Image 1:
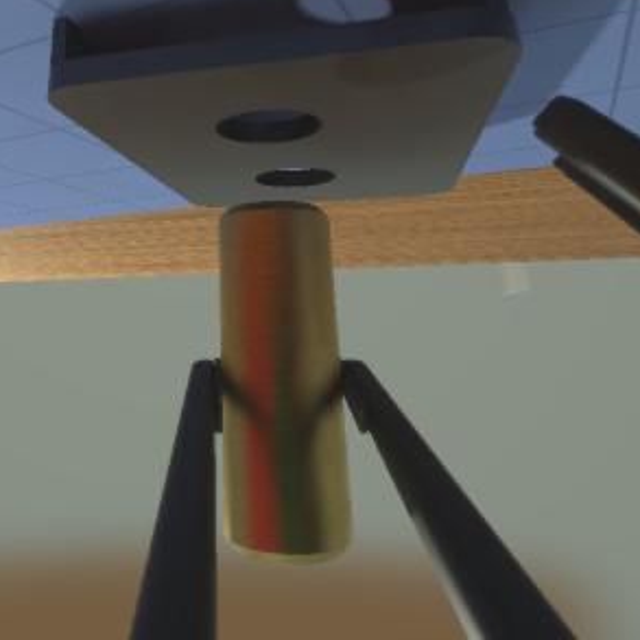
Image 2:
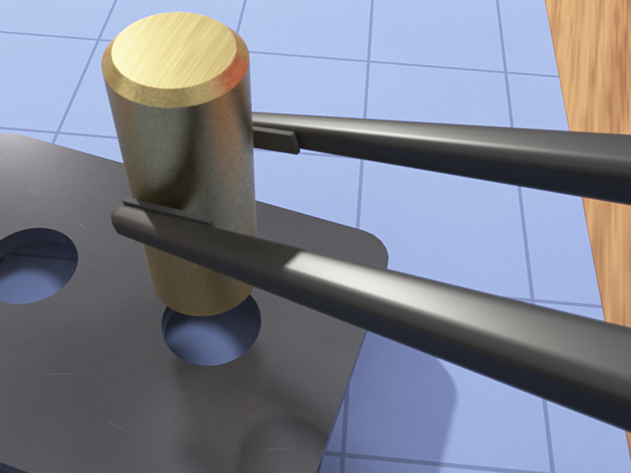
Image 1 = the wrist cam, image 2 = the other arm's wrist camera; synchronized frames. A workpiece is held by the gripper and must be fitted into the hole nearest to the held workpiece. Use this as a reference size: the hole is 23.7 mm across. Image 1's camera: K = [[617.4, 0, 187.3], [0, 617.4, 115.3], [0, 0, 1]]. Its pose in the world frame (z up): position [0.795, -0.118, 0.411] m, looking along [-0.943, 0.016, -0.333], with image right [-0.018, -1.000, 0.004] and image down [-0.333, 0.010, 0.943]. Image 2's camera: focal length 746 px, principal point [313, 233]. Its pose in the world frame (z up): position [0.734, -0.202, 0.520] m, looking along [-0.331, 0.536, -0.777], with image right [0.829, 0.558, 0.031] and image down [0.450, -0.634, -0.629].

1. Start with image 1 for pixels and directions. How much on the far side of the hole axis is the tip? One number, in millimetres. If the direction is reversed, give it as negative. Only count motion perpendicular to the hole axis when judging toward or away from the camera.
-0.1

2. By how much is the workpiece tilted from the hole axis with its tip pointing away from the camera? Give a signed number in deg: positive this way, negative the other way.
0

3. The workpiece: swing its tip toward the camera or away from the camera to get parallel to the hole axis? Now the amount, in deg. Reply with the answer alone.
0°
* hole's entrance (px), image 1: [268, 128]
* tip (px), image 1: [272, 210]
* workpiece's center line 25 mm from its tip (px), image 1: [278, 334]
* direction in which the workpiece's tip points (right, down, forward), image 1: [0.00, -0.94, 0.33]
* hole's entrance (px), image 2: [211, 321]
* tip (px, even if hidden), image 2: [205, 276]
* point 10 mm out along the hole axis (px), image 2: [208, 297]
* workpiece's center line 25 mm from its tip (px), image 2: [195, 200]
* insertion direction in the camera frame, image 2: [-0.03, 0.63, 0.78]
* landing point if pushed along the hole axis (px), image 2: [211, 321]
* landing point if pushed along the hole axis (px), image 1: [268, 127]
